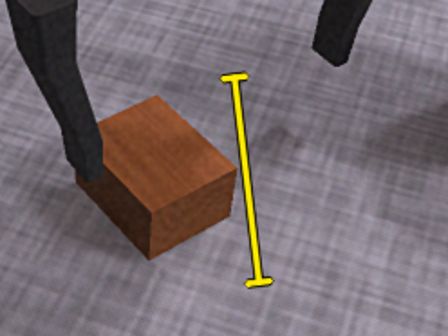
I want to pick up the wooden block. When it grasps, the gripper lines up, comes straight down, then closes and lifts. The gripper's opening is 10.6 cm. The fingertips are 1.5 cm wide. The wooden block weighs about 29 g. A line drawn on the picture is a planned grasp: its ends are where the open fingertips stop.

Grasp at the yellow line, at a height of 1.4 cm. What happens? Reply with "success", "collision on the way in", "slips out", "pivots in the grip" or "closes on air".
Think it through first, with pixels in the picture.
Open fingertips: (259, 282) and (234, 77)
Way in: clear.
The fingers overlap it by 1.2 cm from their tips.
They meet a corner or a slope.
That's too steep for friction to hold.
Answer: slips out
